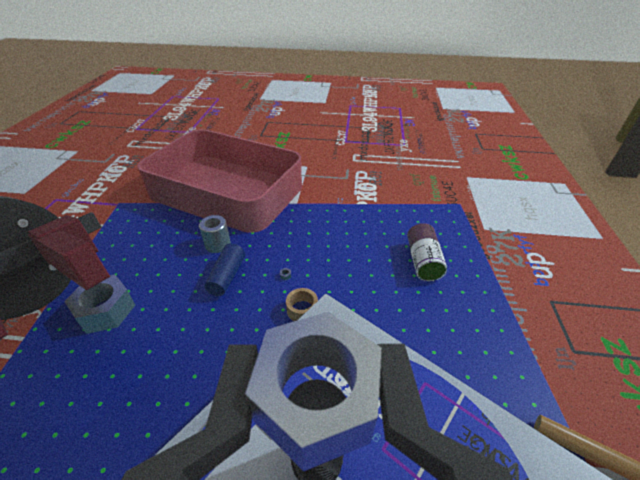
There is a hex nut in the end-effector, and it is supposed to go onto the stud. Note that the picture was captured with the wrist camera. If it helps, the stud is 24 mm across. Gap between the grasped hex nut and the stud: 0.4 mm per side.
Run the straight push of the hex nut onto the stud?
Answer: Yes. It's lined up and straight, so slide it straight on.
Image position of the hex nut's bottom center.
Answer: (316, 399)
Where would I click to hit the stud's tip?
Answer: (316, 408)
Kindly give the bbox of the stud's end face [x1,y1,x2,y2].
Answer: [286, 379, 347, 441]
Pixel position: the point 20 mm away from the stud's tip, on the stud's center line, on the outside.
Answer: (316, 382)
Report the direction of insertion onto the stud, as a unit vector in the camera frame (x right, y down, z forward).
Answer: [0.00, 0.74, 0.67]
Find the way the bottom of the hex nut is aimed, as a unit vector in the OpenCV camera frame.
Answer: [-0.01, 0.74, 0.67]
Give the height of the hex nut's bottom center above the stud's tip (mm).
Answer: 7.2
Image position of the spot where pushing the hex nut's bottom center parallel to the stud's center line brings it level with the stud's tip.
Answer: (316, 407)
